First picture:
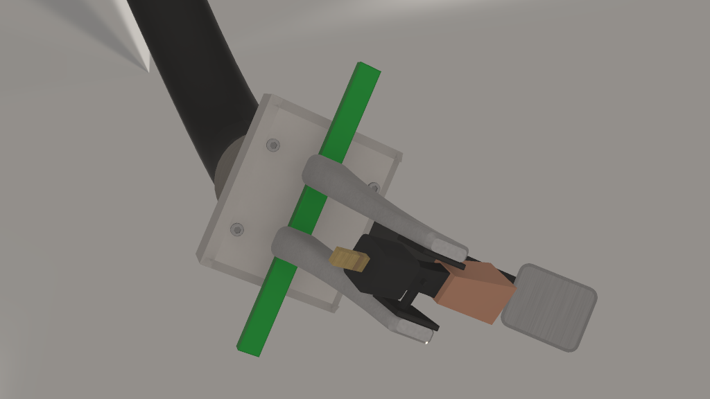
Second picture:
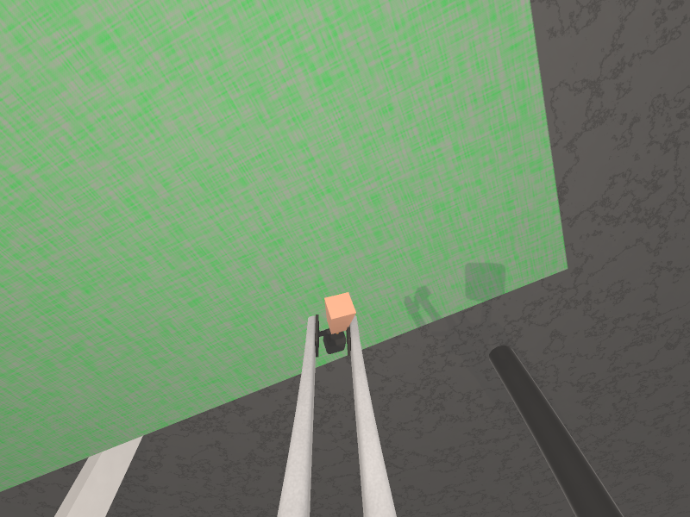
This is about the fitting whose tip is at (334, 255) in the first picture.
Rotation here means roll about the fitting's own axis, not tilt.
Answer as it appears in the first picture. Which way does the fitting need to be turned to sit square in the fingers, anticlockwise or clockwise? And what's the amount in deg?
16.0° anticlockwise

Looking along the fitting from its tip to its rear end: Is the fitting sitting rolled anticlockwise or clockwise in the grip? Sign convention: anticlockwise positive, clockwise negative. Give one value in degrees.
-16.0

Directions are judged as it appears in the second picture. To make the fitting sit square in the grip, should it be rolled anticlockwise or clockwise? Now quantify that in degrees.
16.0° clockwise

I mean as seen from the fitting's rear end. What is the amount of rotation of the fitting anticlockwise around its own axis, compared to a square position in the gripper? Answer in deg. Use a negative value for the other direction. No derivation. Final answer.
16.0
